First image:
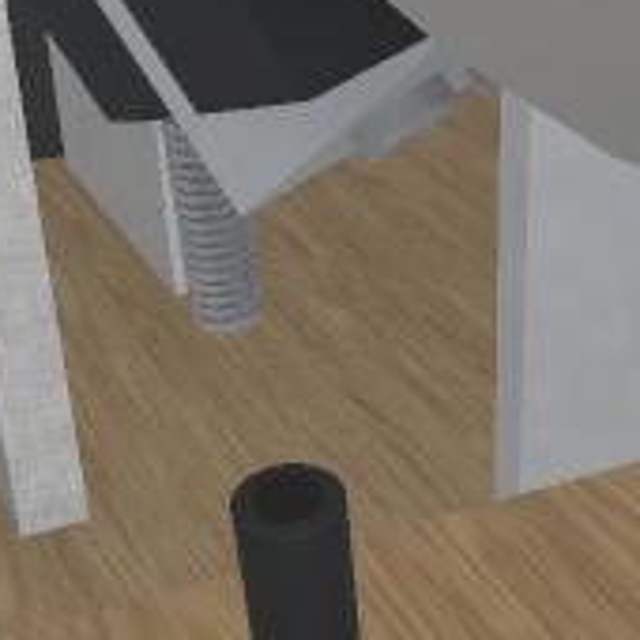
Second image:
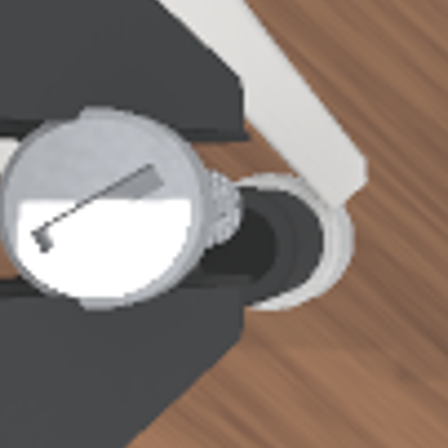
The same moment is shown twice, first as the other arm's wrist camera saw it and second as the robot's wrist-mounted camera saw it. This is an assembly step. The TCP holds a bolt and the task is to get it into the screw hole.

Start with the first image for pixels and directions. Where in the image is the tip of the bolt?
(228, 313)
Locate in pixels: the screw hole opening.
(288, 497)
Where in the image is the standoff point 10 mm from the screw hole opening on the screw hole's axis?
(277, 410)
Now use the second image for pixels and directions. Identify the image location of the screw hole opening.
(235, 246)
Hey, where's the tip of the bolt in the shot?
(204, 208)
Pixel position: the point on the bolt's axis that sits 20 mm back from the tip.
(157, 208)
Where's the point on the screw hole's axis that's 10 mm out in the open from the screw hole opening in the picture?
(218, 249)
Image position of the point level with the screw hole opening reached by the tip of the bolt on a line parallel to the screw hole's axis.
(242, 208)
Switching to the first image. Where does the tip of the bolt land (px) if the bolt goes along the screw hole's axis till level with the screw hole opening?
(257, 513)
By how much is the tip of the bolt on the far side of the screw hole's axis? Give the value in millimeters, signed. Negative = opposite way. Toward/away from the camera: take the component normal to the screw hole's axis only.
-1.8
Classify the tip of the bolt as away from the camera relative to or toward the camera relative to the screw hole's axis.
toward
